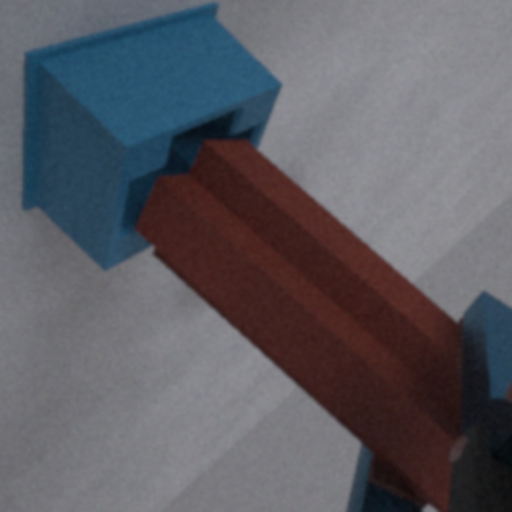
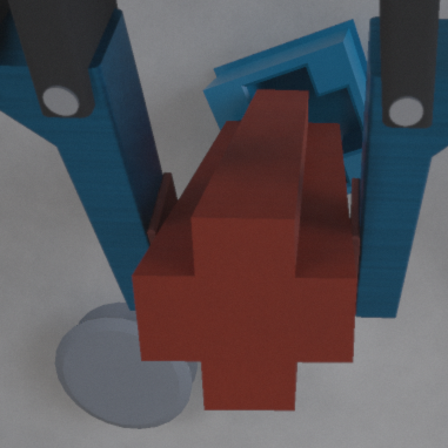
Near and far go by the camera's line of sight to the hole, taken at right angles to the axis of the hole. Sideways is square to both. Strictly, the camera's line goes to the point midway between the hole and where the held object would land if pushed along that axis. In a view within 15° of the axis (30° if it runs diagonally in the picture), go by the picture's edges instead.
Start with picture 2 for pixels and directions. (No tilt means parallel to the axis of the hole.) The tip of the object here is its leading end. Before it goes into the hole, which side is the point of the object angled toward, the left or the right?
It's angled toward the left.
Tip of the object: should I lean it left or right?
Right.
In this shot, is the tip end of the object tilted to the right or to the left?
It's tilted to the left.
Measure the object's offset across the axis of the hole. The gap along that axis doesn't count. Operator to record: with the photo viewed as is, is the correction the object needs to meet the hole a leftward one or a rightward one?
Rightward
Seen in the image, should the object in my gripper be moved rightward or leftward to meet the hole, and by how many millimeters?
Rightward, 2.8 mm
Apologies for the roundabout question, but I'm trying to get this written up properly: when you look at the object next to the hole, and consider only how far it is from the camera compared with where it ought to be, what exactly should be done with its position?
Move it closer to the camera
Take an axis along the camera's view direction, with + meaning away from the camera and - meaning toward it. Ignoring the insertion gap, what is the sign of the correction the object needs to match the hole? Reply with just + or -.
-
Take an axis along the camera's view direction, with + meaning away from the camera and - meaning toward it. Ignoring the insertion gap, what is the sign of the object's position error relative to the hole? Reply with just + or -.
+
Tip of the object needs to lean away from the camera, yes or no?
No
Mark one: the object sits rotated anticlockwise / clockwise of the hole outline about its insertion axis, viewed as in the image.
clockwise
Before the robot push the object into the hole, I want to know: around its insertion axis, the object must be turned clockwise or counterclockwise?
Counterclockwise
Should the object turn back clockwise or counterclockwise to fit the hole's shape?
counterclockwise
